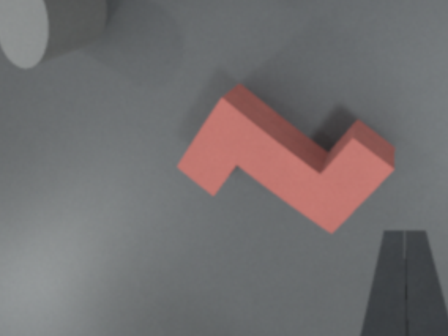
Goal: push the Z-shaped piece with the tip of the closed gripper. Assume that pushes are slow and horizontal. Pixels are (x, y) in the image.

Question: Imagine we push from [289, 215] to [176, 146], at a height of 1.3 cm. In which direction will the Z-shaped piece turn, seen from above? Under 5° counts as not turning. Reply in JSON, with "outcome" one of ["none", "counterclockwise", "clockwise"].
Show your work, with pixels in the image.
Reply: In the image, it goes mostly left.
The center of mass is at [283, 158].
The push's line passes below the center of mass.
Pushing left, below the center of mass, turns it clockwise.
Answer: {"outcome": "clockwise"}
